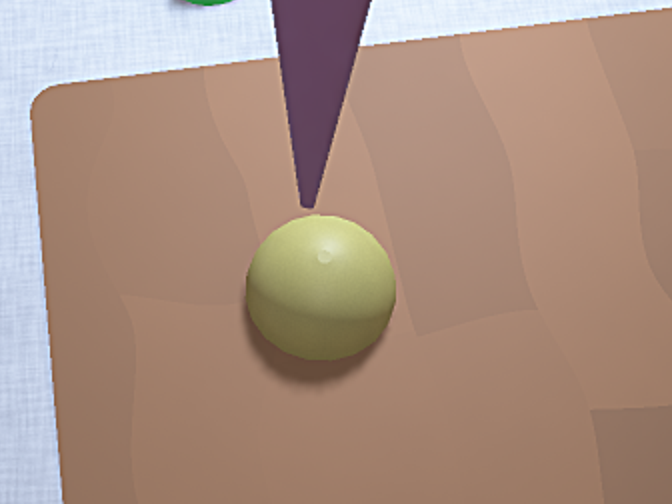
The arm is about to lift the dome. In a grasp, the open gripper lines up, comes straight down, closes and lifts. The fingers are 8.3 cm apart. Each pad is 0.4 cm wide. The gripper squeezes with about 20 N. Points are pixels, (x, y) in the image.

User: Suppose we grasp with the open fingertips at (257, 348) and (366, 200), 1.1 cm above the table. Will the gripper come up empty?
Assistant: No
